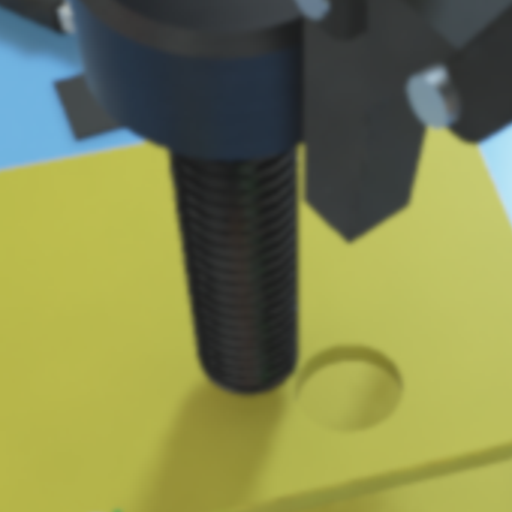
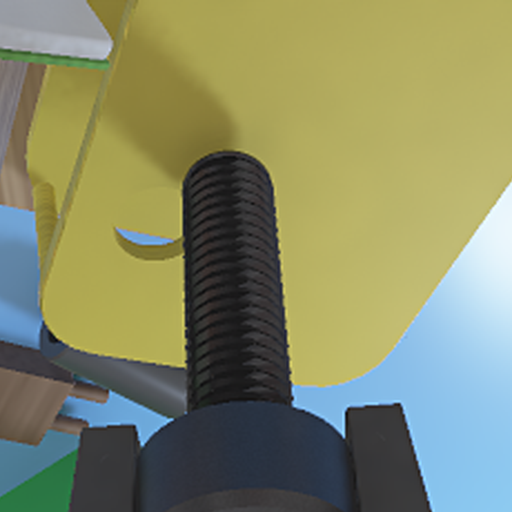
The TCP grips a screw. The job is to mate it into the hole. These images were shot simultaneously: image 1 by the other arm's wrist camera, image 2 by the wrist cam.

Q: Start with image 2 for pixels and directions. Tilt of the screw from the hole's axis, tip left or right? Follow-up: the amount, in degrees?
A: right, 7 degrees
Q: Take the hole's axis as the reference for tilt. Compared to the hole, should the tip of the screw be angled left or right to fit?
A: Left.
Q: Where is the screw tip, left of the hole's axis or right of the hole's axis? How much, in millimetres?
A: right, 13.4 mm
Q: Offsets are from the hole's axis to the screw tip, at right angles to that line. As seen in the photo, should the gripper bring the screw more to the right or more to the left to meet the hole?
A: It should bring it more to the left.
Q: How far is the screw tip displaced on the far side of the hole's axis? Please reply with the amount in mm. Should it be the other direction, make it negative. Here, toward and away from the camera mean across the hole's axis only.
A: -7.9
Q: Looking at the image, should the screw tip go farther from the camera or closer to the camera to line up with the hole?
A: farther
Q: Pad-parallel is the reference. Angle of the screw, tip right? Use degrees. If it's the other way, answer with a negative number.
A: 0
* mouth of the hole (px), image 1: (349, 387)
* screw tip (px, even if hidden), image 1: (248, 353)
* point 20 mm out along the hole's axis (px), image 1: (341, 301)
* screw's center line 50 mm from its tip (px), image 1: (231, 119)
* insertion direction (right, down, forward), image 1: [-0.01, 0.52, 0.85]
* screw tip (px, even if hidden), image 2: (227, 186)
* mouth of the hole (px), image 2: (158, 225)
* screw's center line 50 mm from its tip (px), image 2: (240, 412)
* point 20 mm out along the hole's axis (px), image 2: (173, 303)
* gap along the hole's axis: 3.7 mm
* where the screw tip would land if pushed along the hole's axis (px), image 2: (223, 173)
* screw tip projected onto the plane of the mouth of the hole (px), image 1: (251, 368)
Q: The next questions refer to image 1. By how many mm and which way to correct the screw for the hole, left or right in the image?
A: 14.4 mm right
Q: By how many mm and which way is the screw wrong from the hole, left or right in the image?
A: 14.4 mm left
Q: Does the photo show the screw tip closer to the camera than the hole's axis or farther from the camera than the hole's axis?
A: farther
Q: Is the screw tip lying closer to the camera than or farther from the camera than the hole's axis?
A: farther
